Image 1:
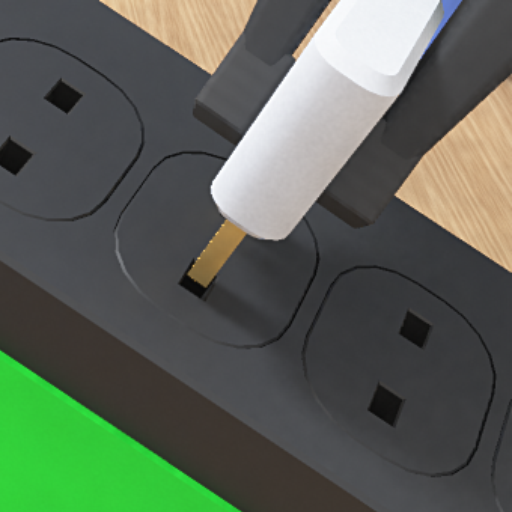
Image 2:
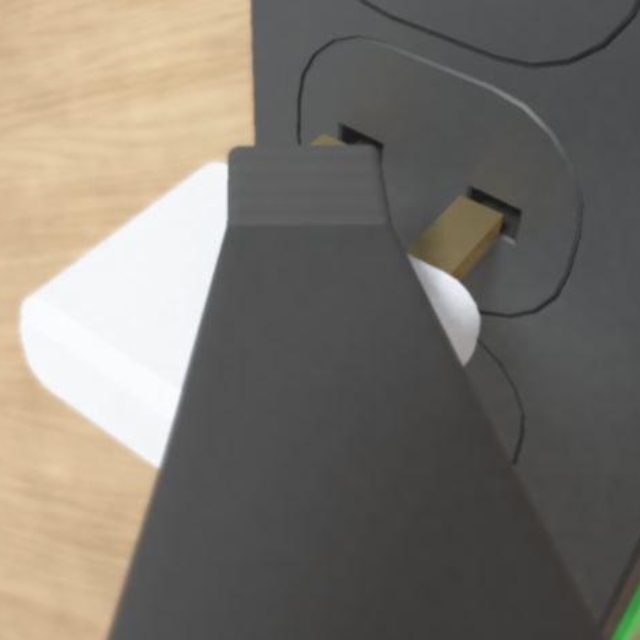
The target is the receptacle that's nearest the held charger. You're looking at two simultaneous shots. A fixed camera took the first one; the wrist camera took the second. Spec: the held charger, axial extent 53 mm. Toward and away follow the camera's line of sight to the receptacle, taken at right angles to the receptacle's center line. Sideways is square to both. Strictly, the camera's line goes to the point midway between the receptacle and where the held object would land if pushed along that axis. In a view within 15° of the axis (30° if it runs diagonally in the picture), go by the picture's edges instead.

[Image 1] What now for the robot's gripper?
Tilt the held charger's rear end 5° toward the viewer, pivoting on its tip. Roll it 2° anticlockwise, as seen from its rear end. Shift the held charger 1 mm away from the viewer. Then guide it straight in.
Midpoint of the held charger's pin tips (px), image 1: (221, 243)
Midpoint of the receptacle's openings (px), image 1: (220, 244)
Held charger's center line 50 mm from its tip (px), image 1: (379, 29)
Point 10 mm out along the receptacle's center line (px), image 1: (245, 210)
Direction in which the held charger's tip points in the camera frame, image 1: [-0.38, 0.60, 0.71]
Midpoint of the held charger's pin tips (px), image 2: (408, 181)
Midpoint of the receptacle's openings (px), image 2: (422, 180)
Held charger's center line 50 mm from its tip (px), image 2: (165, 413)
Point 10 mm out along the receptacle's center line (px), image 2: (377, 215)
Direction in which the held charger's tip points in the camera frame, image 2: [0.62, -0.53, 0.57]
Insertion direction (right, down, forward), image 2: [0.69, -0.49, 0.53]
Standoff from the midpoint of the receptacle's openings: 1 mm
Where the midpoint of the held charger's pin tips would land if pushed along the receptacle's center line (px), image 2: (415, 176)
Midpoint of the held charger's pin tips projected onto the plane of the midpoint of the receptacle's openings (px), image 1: (217, 248)

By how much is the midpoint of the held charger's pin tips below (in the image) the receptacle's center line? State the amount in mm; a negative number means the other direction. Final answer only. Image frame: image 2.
-1

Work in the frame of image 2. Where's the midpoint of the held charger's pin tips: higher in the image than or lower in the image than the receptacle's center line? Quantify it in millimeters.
Higher, 1 mm
